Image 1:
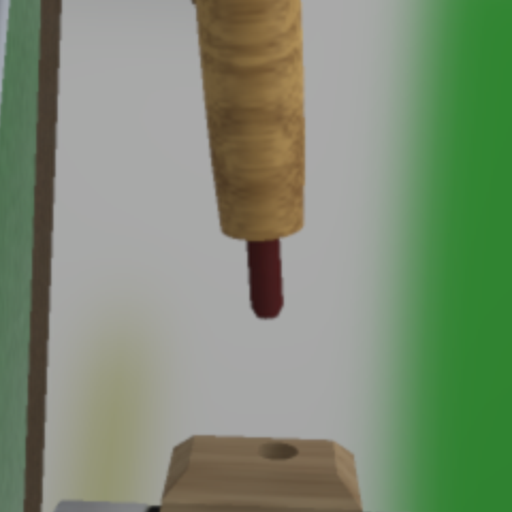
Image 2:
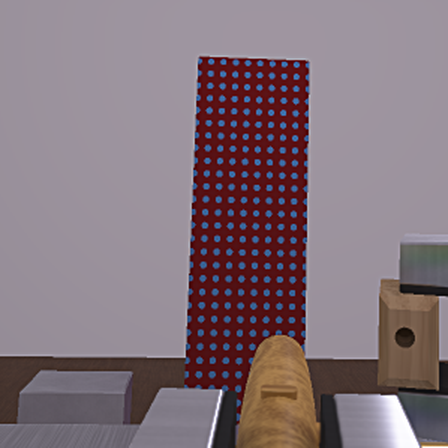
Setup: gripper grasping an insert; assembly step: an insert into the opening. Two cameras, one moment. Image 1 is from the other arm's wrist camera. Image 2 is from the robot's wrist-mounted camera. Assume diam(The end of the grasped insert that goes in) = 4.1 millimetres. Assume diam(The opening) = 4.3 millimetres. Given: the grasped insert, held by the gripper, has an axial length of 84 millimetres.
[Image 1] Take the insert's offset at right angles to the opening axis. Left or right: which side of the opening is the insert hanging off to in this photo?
left
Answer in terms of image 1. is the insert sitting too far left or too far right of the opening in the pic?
too far left
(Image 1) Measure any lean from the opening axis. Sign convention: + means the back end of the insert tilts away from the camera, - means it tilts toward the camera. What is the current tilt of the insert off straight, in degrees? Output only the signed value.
-8
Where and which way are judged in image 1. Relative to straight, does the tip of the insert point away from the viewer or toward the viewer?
away
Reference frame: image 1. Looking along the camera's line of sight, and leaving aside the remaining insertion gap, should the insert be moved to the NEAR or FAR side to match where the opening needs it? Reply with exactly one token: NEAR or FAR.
NEAR
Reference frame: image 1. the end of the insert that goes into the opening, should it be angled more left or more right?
left
